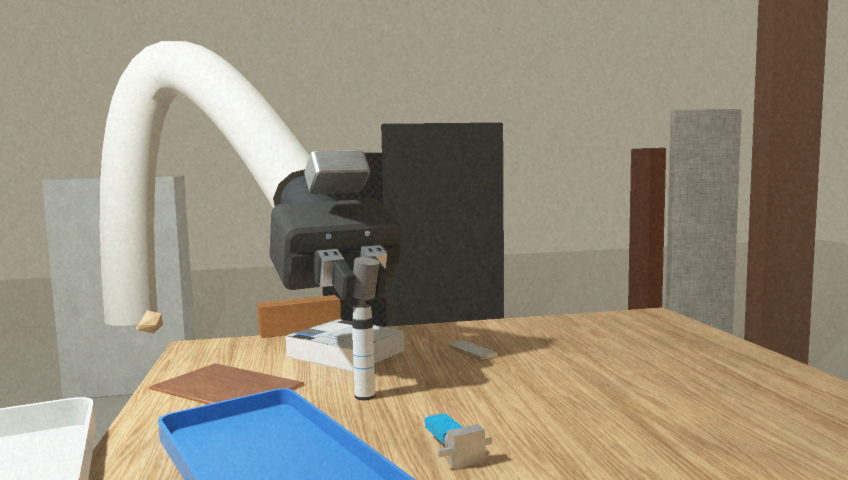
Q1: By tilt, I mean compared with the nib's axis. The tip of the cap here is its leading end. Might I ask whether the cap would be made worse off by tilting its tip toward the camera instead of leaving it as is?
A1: No
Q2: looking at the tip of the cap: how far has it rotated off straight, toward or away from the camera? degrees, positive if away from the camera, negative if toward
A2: +9°
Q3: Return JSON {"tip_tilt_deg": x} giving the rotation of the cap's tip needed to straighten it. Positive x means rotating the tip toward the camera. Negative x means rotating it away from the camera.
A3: {"tip_tilt_deg": 9}
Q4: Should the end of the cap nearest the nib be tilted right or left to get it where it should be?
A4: right
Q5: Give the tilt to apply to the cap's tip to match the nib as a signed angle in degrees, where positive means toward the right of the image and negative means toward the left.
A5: +9°
